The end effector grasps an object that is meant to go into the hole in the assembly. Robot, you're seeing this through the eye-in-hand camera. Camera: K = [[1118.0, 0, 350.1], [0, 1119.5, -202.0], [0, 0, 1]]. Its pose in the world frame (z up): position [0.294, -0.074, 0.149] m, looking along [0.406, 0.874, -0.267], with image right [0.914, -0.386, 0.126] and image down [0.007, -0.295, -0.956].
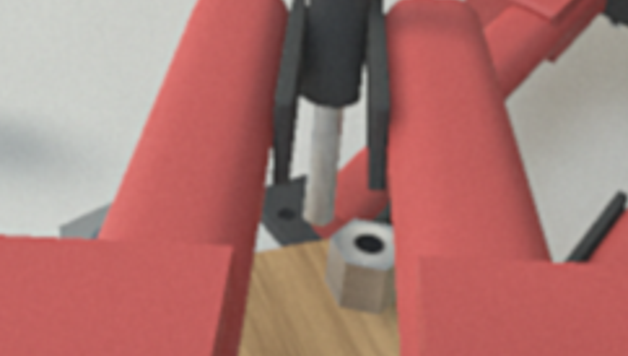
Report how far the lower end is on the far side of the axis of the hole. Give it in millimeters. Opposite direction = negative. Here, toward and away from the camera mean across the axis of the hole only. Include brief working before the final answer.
Lower end at (318, 220), hole at (369, 244)
Gap along the axis ≈ 2.0 mm
Pushed straight in, it lands at (316, 233)
Its miss has a component of 2.1 px away from the camera
Scale that way ≈ 4.78 px/mm
Offset = 2.1 / 4.78 = 0.4 mm
Answer: 0.4
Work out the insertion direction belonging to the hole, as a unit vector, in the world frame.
[0.00, 0.00, -1.00]
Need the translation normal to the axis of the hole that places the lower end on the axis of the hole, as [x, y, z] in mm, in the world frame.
[6.2, -3.8, 0.0]
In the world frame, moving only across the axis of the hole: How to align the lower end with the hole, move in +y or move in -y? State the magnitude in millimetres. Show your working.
Move right ≈ 7.3 mm, along [0.88, -0.47, 0.00]
Move away from the camera ≈ -0.4 mm, along [0.47, 0.88, 0.00]
y: 7.3 × -0.47 + -0.4 × 0.88 = -3.8 mm
Answer: -y, 3.8 mm
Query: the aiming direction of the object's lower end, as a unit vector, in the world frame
[-0.01, -0.11, -0.99]
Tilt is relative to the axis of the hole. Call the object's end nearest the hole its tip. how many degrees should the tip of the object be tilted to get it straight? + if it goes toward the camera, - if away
-6°
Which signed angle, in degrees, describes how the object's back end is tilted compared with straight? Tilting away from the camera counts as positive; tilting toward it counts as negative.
+6°
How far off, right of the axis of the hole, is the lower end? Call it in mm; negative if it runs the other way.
-7.3
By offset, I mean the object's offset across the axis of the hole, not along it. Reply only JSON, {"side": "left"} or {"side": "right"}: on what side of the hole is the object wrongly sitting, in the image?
{"side": "left"}
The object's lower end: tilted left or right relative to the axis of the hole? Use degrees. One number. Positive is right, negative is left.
2
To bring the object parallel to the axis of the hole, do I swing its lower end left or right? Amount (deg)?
left, 2°
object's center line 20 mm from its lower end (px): (332, 80)
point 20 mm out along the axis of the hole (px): (389, 112)
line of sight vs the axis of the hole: 53°
